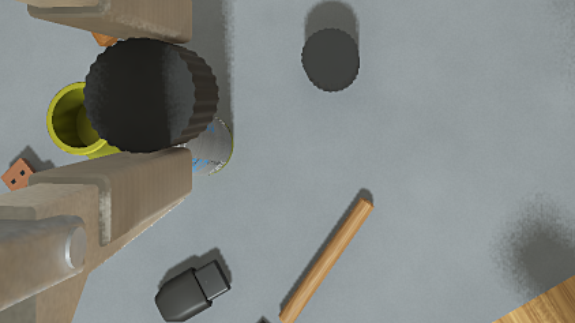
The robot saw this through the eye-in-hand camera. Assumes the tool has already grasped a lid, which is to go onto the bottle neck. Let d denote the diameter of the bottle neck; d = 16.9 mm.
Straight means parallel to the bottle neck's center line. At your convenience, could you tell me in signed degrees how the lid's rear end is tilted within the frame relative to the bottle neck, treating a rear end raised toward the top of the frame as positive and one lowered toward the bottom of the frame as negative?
-7°

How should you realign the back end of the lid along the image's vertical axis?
Tilt it up

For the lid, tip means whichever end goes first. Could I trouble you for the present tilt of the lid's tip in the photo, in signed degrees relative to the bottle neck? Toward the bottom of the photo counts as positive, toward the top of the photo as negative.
-7°

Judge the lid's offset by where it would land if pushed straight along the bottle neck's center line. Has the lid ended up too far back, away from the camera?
No

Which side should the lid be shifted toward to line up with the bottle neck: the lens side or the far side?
the far side

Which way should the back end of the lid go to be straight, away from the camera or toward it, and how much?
Away from the camera, 3 degrees.

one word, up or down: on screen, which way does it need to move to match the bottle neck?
down
